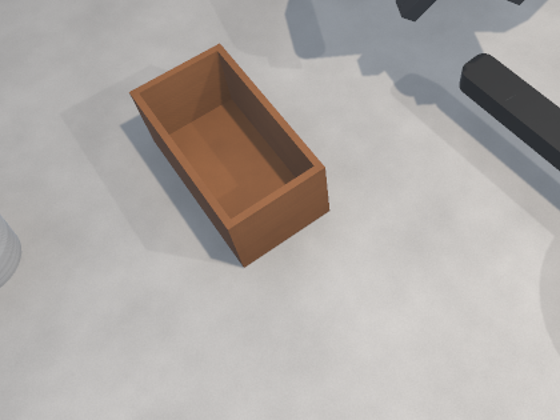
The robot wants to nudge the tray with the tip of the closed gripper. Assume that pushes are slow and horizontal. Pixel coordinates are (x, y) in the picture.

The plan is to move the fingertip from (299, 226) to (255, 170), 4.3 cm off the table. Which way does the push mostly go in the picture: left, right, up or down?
up

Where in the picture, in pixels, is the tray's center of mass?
(233, 157)

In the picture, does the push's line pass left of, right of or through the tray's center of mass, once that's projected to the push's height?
Through it

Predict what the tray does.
It slides along with almost no turn.
